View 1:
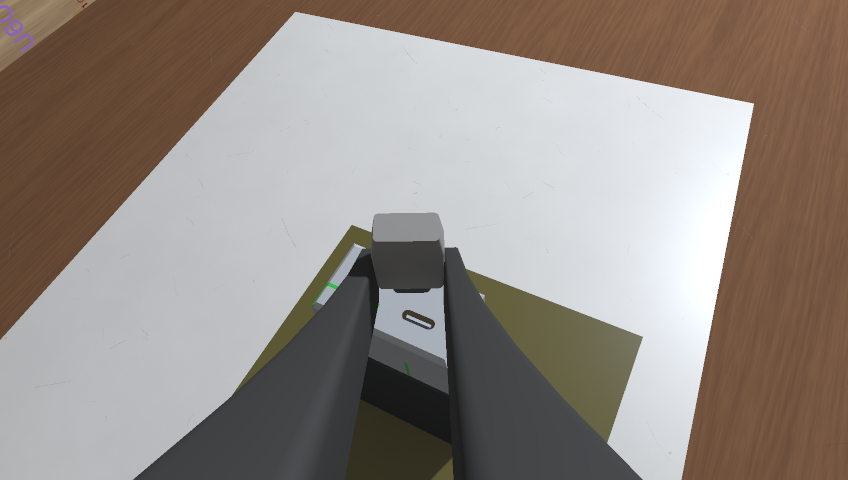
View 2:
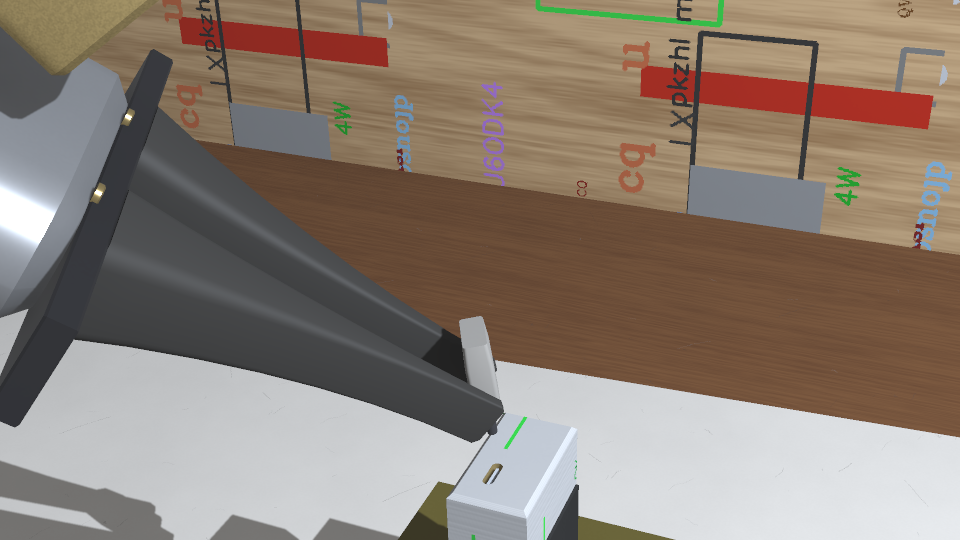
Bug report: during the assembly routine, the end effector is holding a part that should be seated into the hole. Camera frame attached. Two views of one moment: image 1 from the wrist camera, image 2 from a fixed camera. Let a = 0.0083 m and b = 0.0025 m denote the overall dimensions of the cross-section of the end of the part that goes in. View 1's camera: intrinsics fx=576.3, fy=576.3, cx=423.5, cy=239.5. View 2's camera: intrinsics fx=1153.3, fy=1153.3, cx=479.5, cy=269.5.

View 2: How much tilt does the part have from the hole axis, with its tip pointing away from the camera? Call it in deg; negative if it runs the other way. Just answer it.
5
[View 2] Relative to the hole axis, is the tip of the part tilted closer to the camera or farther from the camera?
farther
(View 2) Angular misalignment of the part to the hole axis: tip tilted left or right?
right
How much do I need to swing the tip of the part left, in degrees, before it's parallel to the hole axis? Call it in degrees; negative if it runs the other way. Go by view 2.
8
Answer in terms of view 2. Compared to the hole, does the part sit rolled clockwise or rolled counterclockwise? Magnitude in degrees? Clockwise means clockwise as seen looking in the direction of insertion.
counterclockwise, 27°
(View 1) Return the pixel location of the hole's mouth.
[418, 319]
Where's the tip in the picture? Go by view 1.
[412, 287]
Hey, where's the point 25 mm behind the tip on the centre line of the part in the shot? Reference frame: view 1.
[407, 235]
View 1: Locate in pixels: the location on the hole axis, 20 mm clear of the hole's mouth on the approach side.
[408, 276]
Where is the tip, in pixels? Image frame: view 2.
[491, 424]
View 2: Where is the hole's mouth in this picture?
[492, 473]
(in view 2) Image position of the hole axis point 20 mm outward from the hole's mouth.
[490, 407]
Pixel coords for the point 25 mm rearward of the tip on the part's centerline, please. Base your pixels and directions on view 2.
[474, 342]
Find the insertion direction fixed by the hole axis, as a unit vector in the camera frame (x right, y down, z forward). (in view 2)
[0.03, 0.88, 0.47]
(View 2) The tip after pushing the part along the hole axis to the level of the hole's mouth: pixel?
[492, 474]
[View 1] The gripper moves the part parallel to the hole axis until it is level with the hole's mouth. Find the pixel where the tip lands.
[418, 319]
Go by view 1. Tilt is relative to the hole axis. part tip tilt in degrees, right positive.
-3
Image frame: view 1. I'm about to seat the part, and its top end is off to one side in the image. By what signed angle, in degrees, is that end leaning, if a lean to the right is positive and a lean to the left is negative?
3°
